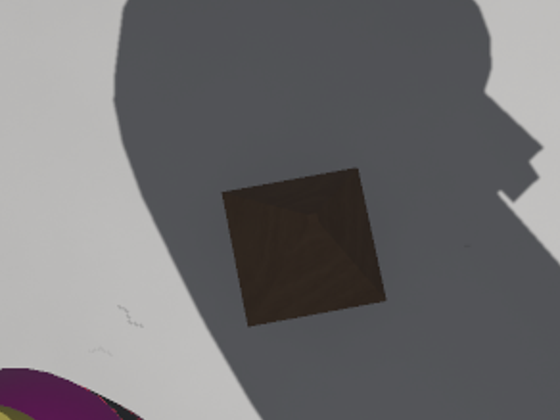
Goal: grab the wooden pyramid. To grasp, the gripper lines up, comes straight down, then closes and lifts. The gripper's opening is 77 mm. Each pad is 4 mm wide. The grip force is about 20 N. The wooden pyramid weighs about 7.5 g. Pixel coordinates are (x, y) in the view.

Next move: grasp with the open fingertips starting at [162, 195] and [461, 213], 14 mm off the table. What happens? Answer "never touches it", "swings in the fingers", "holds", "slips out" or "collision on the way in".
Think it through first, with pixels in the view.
Way in: clear.
The fingers overlap it by 6 mm from their tips.
They meet a corner or a slope.
That's too steep for friction to hold.
Answer: slips out
